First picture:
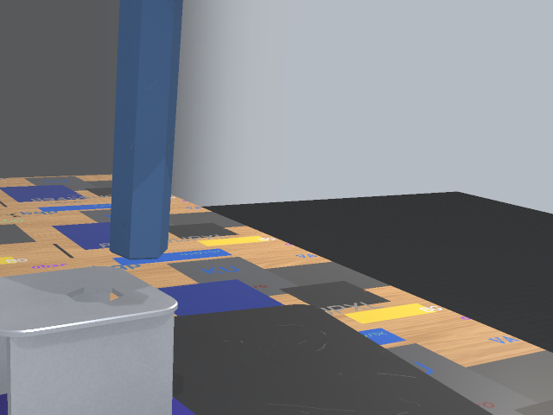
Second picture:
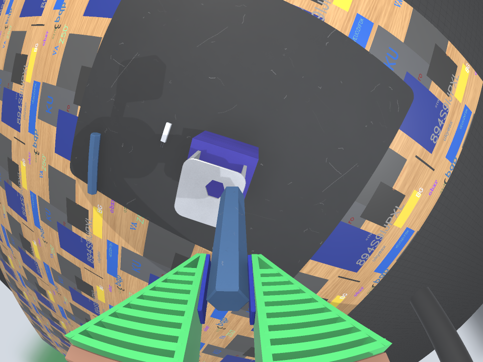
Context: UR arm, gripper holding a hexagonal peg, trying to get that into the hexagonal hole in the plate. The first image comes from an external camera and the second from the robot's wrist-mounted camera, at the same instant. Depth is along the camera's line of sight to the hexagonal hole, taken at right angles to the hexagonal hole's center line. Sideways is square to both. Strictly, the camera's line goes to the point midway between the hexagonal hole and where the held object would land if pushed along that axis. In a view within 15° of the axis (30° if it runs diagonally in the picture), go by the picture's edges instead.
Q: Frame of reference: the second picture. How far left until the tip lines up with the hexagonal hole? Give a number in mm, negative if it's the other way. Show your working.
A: Tip at (232, 195), hexagonal hole at (215, 189)
Gap along the axis ≈ 15.1 mm
Pushed straight in, it lands at (234, 187)
Its miss has a component of 17.3 px right
Scale that way ≈ 1.3 px/mm
Offset = 17.3 / 1.3 = 13.3 mm
Answer: 13.3
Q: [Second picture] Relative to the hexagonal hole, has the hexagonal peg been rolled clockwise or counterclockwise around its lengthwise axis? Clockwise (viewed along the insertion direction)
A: counterclockwise
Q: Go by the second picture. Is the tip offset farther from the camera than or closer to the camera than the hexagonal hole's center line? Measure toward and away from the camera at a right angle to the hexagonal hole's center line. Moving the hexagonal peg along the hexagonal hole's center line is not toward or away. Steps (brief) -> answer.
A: The second picture: tip at (232, 195), hexagonal hole at (215, 189)
The first picture: tip at (138, 251), hexagonal hole at (95, 294)
Let g be the gap along the axis, d the offset away from the second picture's camera, and s the offset to the right in the second picture
s ≈ 13.3 mm
In the second picture it looks -1.5 mm out along the axis: 0.43 g + 0.9 d - 0.08 s = -1.5
In the first picture it looks 11.5 mm out along the axis: 0.96 g - 0.1 d - 0.27 s = 11.5
Solving: g = 14.9 mm, d = -7.6 mm
Answer: closer
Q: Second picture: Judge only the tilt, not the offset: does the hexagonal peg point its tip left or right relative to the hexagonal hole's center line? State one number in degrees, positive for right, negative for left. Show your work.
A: Tip at (232, 195)
50 mm back along its center line: (230, 238)
If it were straight, that would be at (221, 235)
The difference has a component of 8.9 px right
At about 1.98 px/mm, that's 8.9 / 1.98 = 4.5 mm
Its back end leans asin(4.5 / 50) = 5° that way, so its tip points left
Answer: -5
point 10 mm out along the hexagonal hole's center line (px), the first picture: (95, 260)
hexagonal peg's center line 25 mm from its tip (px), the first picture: (143, 163)
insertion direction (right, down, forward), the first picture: [-0.05, 0.98, 0.19]
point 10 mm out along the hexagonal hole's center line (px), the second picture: (212, 194)
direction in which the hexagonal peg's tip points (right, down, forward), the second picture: [-0.01, -0.38, 0.92]
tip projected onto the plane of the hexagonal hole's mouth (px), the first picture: (138, 304)
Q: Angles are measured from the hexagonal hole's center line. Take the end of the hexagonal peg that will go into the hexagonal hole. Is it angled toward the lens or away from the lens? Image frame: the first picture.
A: Away from the lens
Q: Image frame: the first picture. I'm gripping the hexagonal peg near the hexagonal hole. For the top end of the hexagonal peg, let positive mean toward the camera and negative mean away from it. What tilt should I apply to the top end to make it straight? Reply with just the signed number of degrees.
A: -5
